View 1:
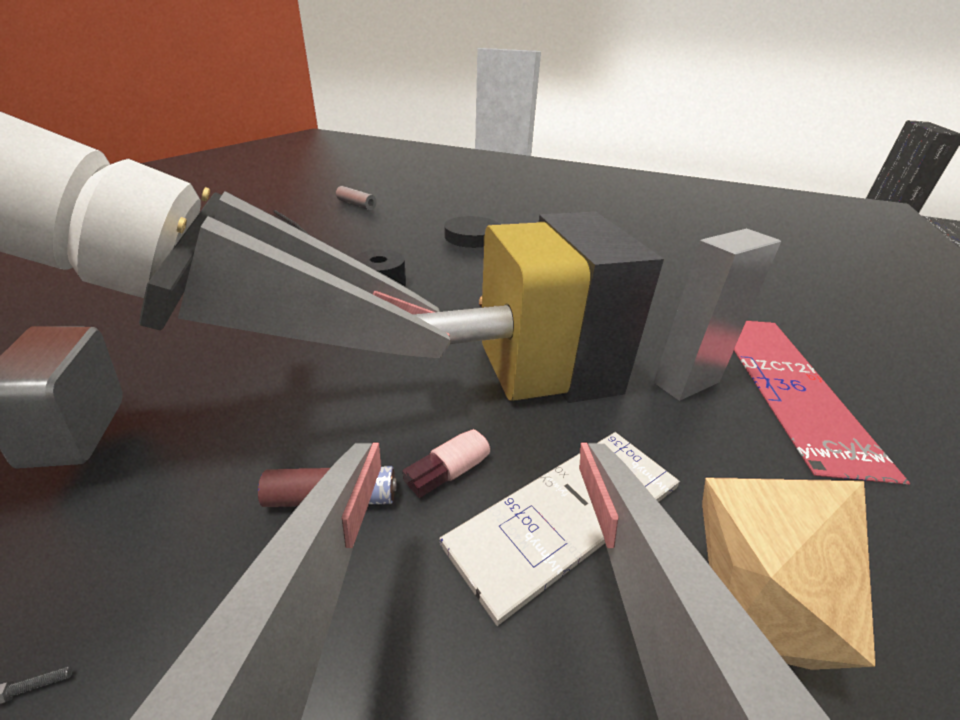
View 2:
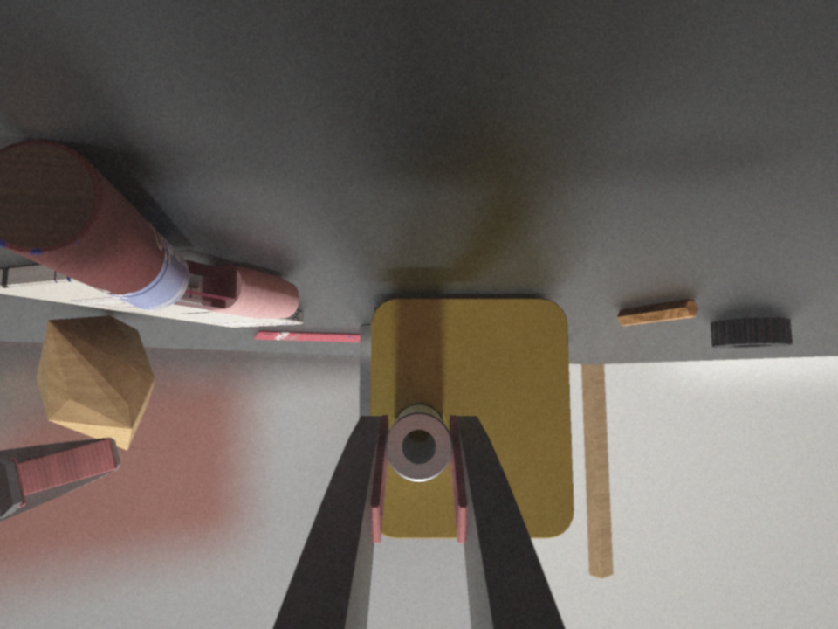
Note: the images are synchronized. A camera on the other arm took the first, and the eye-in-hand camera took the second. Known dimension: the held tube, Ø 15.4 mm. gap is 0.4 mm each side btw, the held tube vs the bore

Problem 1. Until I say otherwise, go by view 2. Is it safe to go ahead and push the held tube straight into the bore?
Yes. It's lined up and straight, so slide it straight in.
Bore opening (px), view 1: (508,321)
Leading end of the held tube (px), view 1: (508,321)
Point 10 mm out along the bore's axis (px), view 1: (488,323)
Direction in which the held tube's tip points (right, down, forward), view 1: [0.97, -0.12, 0.22]
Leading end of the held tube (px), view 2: (419,429)
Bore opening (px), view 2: (419,429)
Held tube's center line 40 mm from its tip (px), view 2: (419,442)
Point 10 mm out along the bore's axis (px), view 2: (419,432)
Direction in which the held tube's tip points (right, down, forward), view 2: [0.00, 0.13, 0.99]
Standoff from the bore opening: 0.2 mm
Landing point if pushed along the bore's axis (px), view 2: (419,429)
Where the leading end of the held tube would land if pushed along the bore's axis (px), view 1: (508,321)
